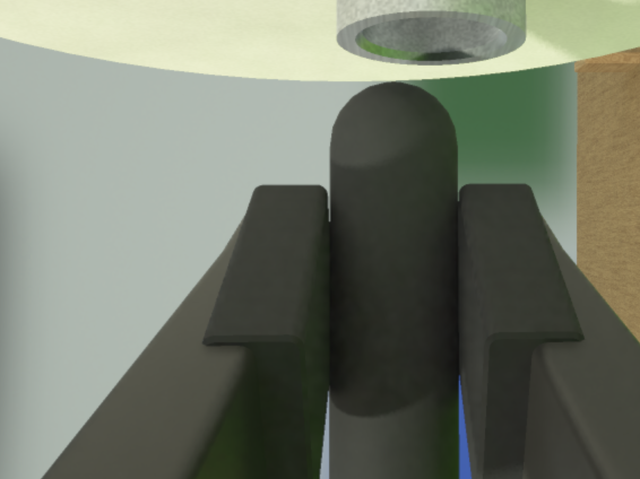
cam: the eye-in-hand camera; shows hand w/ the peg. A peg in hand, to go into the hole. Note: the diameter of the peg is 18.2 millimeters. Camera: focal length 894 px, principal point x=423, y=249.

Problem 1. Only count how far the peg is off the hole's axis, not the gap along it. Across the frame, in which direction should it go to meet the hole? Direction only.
right
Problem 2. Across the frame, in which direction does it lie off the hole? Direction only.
left
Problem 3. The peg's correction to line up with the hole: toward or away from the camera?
Toward
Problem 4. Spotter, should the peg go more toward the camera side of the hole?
Yes
